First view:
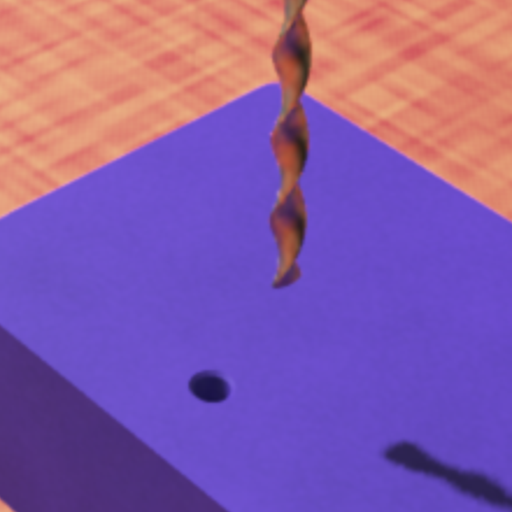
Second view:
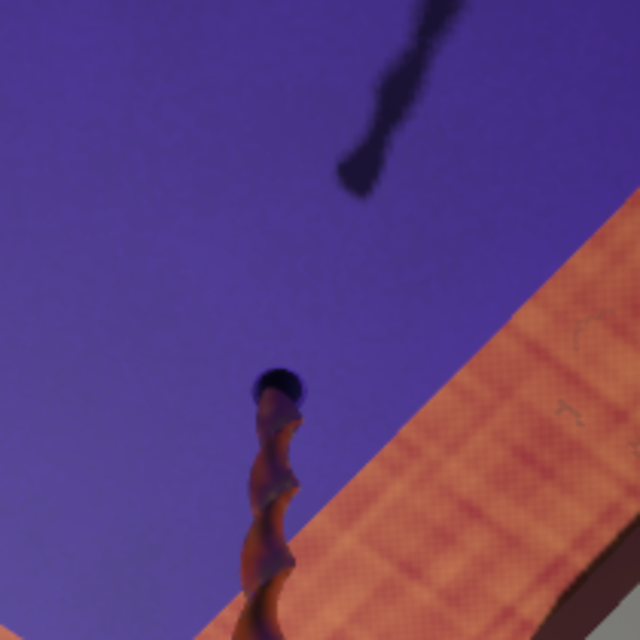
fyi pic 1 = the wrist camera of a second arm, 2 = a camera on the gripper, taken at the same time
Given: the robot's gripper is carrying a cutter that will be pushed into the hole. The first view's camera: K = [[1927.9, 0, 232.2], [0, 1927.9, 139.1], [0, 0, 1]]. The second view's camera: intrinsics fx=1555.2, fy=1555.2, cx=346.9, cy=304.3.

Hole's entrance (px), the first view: (212, 386)
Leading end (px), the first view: (286, 279)
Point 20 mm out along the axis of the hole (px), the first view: (226, 210)
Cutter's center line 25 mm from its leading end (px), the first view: (292, 26)
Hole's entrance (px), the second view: (279, 391)
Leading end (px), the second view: (281, 404)
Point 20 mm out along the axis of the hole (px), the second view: (275, 525)
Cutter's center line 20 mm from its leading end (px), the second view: (266, 583)
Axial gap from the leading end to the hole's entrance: 13.5 mm
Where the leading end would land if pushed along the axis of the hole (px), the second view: (283, 324)
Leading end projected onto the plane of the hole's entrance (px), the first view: (273, 395)
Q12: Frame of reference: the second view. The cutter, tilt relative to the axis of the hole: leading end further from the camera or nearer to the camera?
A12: Nearer
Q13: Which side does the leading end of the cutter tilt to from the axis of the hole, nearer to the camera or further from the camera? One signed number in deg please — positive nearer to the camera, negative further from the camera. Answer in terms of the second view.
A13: 4
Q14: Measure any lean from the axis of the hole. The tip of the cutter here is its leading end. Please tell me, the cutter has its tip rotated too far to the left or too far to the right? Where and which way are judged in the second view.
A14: Too far to the right.
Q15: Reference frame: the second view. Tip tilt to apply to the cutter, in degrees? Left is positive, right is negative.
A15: +2°
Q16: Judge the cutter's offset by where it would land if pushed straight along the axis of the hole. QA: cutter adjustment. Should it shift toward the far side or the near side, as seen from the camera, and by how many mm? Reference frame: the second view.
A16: Far side, 5.6 mm
